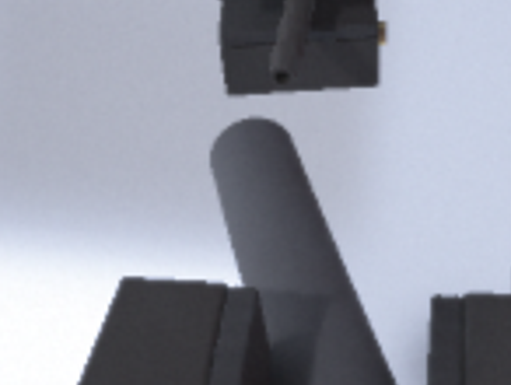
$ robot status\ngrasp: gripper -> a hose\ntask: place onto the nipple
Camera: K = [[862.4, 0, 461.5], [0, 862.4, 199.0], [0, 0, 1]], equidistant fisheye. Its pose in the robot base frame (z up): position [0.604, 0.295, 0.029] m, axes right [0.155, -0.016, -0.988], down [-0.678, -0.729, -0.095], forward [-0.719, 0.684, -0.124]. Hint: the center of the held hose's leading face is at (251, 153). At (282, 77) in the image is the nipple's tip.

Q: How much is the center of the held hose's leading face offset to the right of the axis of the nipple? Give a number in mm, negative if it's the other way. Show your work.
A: Leading end at (251, 153), nipple at (282, 77)
Gap along the axis ≈ 13.7 mm
Pushed straight on, it lands at (270, 78)
Its miss has a component of 11.1 px left
Scale that way ≈ 7.85 px/mm
Offset = 11.1 / 7.85 = 1.4 mm
=> -1.4
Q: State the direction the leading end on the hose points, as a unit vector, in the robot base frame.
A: [-0.19, 0.92, 0.33]
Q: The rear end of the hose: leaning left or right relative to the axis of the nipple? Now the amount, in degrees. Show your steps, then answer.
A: Leading end at (251, 153)
30 mm back along its center line: (314, 334)
If it were straight, that would be at (203, 378)
The difference has a component of 98.6 px right
At about 10.96 px/mm, that's 98.6 / 10.96 = 9.0 mm
Its rear end leans asin(9.0 / 30) = 17° that way, so its leading end points left
=> right, 17 degrees
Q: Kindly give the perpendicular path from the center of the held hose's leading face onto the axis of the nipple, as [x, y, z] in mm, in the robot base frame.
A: [0.4, 0.0, -1.5]
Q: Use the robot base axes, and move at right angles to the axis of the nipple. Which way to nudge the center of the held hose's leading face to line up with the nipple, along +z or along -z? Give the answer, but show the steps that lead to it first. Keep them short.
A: Move right ≈ 1.4 mm, along [-0.17, -0.01, -0.98]
Move to the far side ≈ -0.6 mm, along [-0.98, 0.00, 0.17]
z: 1.4 × -0.98 + -0.6 × 0.17 = -1.5 mm
=> -z
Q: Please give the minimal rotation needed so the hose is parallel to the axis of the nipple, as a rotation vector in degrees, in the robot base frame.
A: [-20, 0, -11]
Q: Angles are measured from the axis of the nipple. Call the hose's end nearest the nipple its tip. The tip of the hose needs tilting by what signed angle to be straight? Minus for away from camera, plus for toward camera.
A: +15°
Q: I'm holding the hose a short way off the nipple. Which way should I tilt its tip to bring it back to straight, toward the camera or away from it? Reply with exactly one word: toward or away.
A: toward
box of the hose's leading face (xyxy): [209, 116, 293, 189]
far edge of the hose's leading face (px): (247, 189)
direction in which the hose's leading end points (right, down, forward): [-0.37, -0.57, 0.73]
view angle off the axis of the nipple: 40 degrees
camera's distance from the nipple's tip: 11.0 cm
